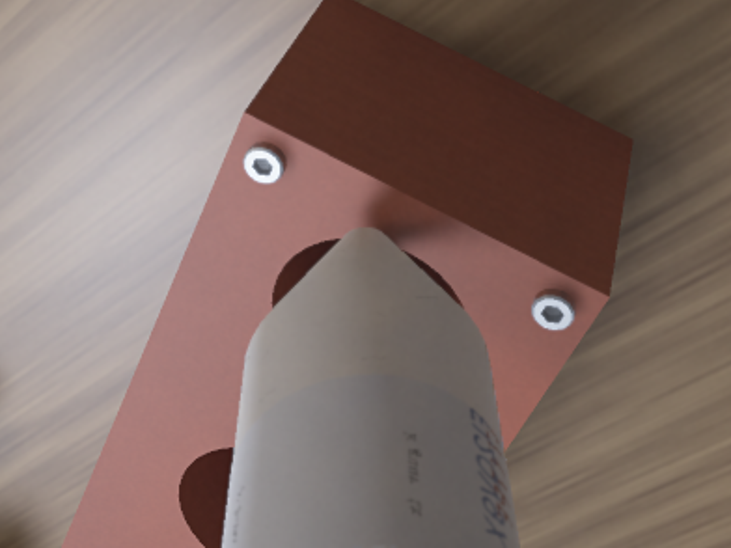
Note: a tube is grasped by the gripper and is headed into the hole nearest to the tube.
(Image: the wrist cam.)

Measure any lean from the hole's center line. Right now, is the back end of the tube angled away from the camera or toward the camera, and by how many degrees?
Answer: Toward the camera, 9 degrees
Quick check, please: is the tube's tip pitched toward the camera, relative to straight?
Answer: No
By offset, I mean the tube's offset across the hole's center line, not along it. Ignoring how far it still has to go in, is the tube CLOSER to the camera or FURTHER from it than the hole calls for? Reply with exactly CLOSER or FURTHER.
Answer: CLOSER
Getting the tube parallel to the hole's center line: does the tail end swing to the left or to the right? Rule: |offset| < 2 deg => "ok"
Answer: Left
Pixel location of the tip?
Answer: [364, 249]
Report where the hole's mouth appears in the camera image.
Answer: [369, 323]
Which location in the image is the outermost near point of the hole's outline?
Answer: [401, 249]
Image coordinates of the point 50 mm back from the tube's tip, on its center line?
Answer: [370, 538]
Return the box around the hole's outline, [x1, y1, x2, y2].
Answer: [272, 238, 471, 404]
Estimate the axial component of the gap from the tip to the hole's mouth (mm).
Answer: 3 mm
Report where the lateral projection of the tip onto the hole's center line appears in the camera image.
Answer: [364, 336]
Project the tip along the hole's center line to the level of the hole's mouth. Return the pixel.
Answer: [370, 237]
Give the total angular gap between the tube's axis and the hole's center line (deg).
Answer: 17 deg
